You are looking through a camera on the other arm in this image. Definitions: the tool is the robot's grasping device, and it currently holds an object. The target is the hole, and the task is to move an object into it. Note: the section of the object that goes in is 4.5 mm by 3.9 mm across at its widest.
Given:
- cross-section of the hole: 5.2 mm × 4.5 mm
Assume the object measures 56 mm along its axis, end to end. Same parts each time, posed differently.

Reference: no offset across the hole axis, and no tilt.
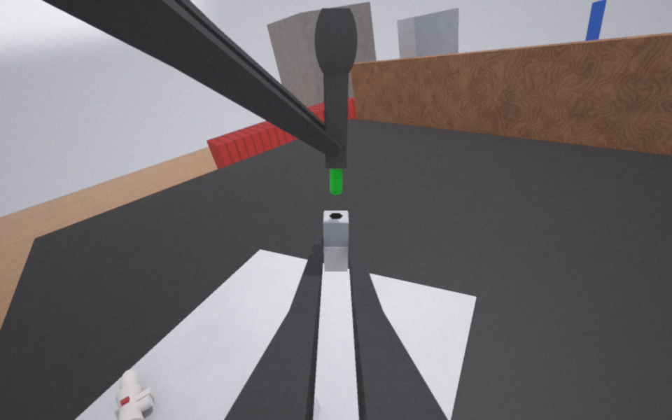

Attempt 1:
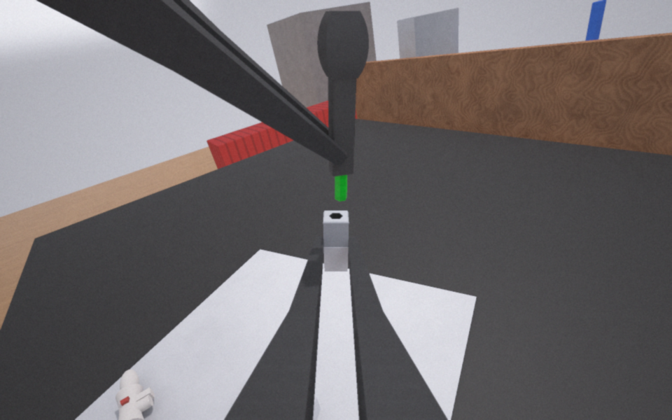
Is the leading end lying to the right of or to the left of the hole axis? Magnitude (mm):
right, 1.8 mm

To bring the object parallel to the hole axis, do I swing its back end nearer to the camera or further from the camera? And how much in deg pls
further, 2.5°
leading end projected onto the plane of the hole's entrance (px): (340, 220)

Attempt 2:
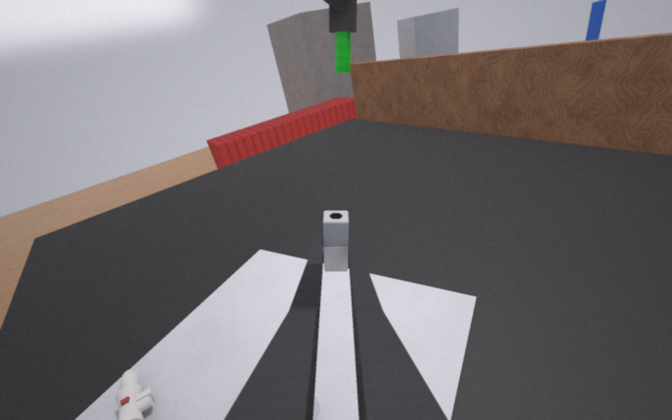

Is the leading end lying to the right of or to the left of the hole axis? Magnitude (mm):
right, 2.0 mm

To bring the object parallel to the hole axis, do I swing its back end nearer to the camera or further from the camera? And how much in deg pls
nearer, 3.1°
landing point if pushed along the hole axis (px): (341, 218)

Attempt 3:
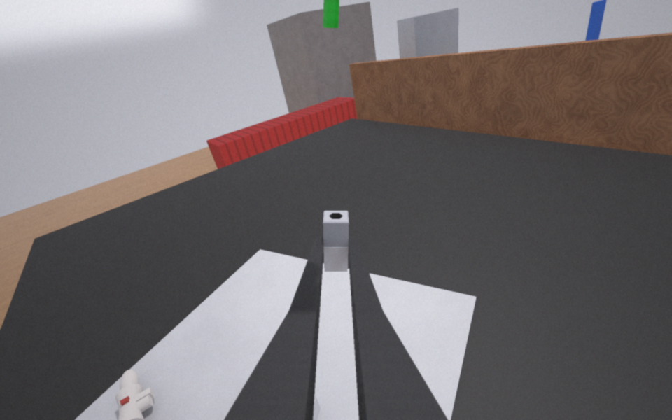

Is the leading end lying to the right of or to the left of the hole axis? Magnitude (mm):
left, 1.5 mm

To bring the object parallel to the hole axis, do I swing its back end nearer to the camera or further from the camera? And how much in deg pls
nearer, 1.4°
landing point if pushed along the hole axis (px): (332, 212)

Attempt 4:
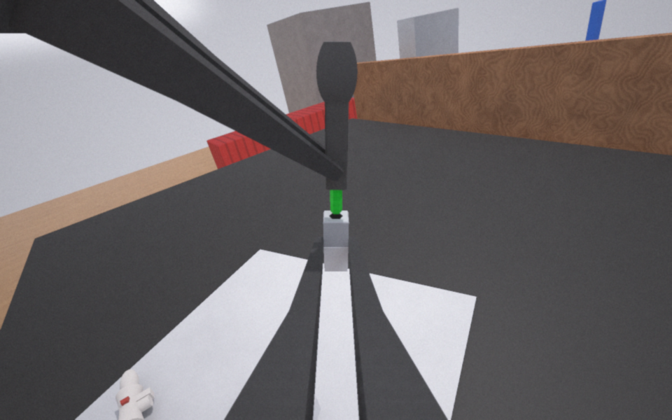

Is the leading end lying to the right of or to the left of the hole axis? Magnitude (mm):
right, 0.1 mm

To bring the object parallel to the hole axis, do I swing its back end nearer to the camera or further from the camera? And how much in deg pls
further, 0.4°
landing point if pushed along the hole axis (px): (336, 216)

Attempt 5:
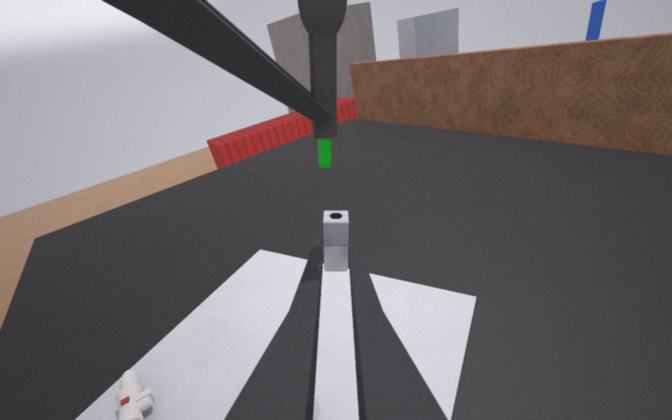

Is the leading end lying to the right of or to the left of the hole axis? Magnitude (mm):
left, 3.9 mm

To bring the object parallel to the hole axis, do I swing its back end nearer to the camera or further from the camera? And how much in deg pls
further, 0.4°
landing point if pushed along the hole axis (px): (325, 215)

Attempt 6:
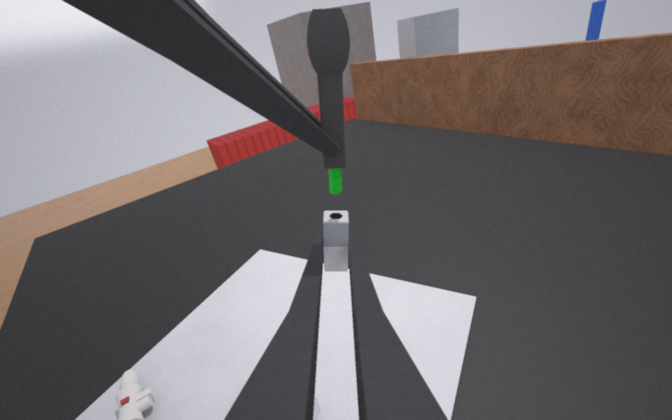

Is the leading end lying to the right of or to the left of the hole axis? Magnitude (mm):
0.0 mm

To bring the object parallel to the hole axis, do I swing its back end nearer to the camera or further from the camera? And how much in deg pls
further, 0.5°
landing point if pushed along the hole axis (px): (335, 215)

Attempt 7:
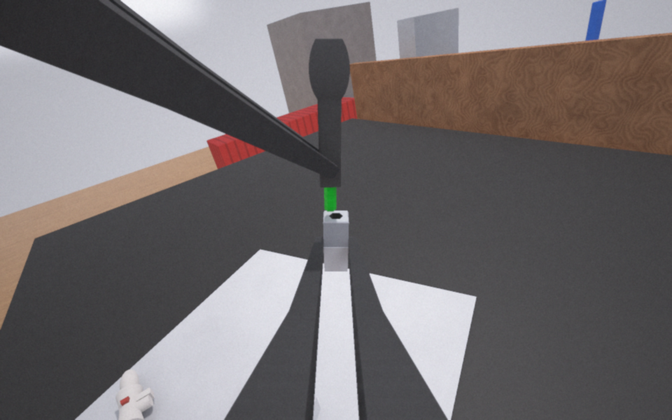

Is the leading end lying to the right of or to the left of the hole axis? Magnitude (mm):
left, 2.1 mm

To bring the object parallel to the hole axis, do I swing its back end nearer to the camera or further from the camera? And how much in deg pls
0.0°
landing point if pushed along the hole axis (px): (330, 215)
